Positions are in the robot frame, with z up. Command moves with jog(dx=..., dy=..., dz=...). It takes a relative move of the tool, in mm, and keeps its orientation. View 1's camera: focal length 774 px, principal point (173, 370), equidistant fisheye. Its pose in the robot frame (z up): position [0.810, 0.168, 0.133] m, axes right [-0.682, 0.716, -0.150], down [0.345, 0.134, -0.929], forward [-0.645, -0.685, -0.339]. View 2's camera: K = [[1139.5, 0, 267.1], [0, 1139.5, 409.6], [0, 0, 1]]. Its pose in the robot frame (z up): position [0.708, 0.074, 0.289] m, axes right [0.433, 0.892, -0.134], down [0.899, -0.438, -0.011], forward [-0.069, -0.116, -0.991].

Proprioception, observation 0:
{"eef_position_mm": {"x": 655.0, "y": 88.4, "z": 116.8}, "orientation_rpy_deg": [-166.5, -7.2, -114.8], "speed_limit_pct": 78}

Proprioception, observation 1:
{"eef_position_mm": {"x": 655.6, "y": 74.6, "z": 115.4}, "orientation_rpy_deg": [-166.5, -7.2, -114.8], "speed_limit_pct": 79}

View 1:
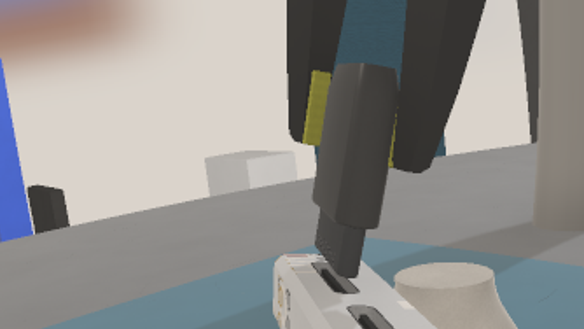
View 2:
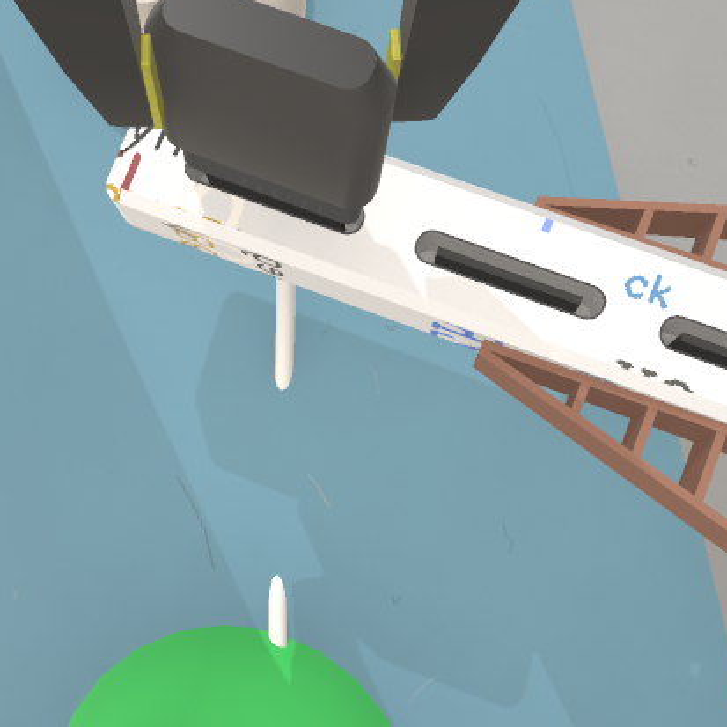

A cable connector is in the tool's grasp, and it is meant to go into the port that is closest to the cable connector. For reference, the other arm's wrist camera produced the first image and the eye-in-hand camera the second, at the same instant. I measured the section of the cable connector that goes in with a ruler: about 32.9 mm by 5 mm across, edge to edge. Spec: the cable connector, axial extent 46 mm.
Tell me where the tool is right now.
{"x": 655.6, "y": 74.6, "z": 115.4}

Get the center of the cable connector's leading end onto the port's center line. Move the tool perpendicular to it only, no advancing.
jog(dx=0.0, dy=0.0, dz=0.0)

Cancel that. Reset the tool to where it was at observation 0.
jog(dx=-0.6, dy=13.8, dz=1.4)

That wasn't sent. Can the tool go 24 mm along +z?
jog(dx=0.0, dy=0.0, dz=24.0)
